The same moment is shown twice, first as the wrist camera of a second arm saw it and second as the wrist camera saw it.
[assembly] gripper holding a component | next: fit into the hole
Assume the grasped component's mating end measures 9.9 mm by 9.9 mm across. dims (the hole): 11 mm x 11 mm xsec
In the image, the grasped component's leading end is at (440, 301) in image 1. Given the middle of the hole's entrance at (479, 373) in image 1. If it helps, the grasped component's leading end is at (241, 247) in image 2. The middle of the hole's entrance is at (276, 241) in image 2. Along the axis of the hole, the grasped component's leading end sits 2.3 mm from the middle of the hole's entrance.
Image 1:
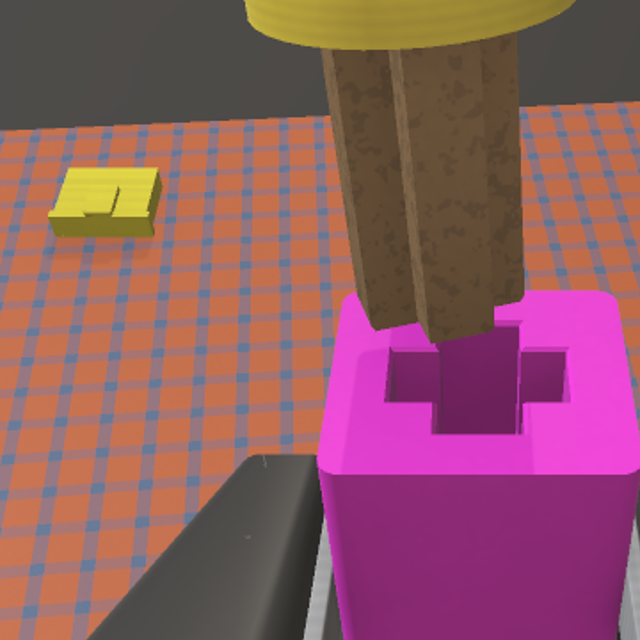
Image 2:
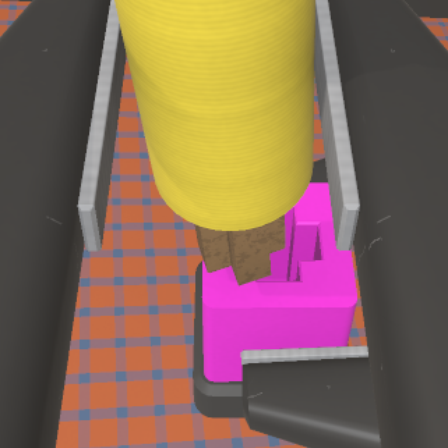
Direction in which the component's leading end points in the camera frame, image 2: [0.06, 0.70, 0.71]
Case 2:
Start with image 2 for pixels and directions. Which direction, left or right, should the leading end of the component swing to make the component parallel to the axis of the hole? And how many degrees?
4.0° left
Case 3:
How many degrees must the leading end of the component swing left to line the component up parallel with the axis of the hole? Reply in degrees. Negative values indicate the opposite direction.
+4.0
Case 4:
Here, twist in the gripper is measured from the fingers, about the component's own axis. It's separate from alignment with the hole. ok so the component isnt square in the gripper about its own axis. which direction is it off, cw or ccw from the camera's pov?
ccw
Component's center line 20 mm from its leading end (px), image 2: (231, 147)
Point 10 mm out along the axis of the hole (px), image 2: (280, 192)
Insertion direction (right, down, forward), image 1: [0.00, 0.70, 0.72]
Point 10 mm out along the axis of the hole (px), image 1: (479, 227)
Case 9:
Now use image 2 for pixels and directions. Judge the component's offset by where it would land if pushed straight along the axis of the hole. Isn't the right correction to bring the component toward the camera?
No
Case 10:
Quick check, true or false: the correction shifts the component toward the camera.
False
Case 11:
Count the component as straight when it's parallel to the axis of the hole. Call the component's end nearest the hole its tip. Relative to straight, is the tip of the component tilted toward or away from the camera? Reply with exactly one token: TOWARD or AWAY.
AWAY
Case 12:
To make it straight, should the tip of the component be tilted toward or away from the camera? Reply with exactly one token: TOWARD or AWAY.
TOWARD
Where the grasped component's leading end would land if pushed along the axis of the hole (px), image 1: (441, 331)
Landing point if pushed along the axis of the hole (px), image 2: (241, 258)
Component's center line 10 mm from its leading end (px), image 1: (426, 145)
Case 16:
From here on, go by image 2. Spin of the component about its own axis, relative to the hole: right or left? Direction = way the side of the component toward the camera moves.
Right
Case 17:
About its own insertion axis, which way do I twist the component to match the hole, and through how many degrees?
Clockwise, through 17.3 degrees.
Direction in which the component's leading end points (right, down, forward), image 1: [0.06, 0.75, 0.66]
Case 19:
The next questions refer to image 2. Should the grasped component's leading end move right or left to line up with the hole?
Right
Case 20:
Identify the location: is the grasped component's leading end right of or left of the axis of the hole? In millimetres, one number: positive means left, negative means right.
+4.2
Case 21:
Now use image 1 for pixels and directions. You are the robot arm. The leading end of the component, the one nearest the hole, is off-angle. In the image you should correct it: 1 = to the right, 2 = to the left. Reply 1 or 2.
2
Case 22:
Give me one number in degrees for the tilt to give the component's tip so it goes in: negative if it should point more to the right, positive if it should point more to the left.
+3.1°
